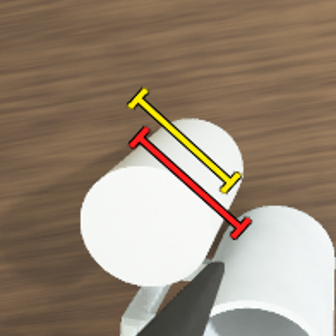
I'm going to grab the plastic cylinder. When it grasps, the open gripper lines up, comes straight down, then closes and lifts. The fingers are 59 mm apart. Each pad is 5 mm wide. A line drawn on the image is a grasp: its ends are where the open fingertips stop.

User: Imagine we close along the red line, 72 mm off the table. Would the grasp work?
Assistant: No
